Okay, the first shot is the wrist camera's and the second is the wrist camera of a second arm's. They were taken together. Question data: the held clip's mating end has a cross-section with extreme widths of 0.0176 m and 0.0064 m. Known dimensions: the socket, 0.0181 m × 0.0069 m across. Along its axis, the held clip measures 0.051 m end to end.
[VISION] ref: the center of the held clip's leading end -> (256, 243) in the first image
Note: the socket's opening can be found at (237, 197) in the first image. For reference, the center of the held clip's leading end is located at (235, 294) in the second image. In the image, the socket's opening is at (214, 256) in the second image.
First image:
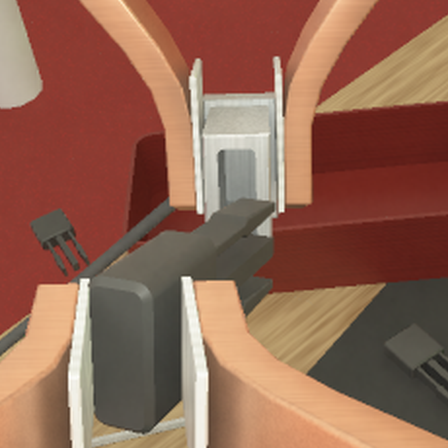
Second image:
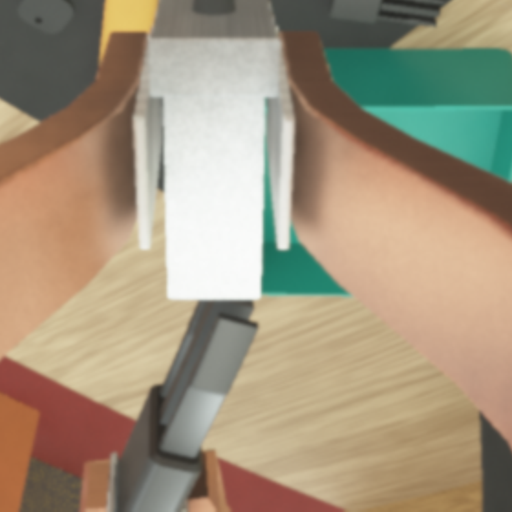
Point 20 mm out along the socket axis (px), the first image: (234, 230)
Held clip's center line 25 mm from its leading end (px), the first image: (199, 292)
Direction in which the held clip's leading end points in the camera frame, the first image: [0.46, -0.36, 0.81]
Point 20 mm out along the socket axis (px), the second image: (214, 363)
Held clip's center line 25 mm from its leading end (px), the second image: (184, 407)
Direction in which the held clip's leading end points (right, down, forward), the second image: [0.34, -0.89, -0.30]
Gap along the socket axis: 10 mm
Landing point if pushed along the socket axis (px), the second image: (236, 237)
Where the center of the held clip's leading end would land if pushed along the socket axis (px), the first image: (257, 225)
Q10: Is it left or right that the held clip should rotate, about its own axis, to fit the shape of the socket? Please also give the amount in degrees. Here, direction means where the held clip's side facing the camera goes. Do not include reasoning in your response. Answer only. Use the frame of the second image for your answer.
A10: Left, 2.6°
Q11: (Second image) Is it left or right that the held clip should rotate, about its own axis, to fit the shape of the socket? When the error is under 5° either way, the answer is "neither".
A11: neither
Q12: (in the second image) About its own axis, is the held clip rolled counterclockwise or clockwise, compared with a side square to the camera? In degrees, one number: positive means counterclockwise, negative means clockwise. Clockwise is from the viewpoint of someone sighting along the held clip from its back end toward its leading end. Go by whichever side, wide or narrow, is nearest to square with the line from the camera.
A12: -16.7
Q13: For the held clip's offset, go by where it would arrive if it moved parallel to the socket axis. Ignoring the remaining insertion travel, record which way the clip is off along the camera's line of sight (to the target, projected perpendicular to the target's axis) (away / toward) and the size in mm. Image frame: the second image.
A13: Away, 5 mm
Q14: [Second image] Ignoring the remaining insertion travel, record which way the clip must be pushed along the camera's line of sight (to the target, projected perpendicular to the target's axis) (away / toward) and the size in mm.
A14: Toward, 5 mm
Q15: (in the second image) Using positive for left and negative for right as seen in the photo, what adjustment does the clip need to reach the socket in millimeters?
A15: +3 mm
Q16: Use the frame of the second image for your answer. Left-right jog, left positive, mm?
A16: 3 mm
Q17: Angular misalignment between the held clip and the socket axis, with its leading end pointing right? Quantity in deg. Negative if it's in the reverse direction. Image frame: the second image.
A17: 20.0
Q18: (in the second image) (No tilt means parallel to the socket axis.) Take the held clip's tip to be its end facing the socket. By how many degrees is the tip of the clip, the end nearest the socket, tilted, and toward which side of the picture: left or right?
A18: 20.0° to the right
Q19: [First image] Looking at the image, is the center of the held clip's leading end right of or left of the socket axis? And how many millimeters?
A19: Right, 4 mm
